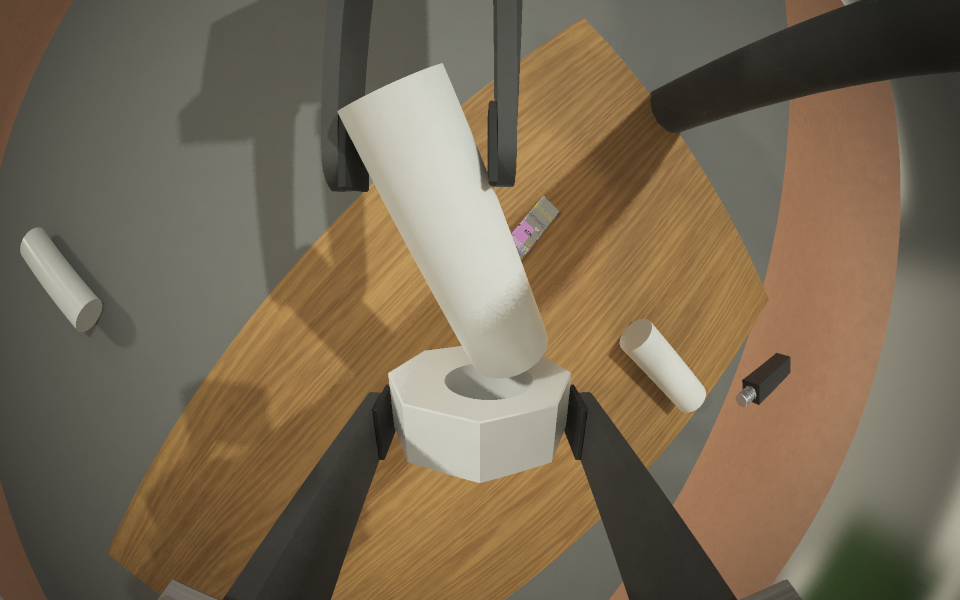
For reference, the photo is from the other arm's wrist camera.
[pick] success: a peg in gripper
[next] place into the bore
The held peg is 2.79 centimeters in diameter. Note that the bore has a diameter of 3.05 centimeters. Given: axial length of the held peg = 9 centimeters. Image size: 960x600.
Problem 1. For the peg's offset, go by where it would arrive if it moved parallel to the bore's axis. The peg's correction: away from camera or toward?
Toward the camera.

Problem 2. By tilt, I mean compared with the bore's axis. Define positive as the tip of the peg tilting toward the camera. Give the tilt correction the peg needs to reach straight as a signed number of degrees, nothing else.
25.1

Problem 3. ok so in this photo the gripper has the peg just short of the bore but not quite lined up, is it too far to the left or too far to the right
too far to the right

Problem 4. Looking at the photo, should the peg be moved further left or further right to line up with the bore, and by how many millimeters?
Further left, 7 mm

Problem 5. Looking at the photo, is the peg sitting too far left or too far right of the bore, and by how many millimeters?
Too far right, 7 mm

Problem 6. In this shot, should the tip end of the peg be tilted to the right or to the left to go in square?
It should be tilted to the left.
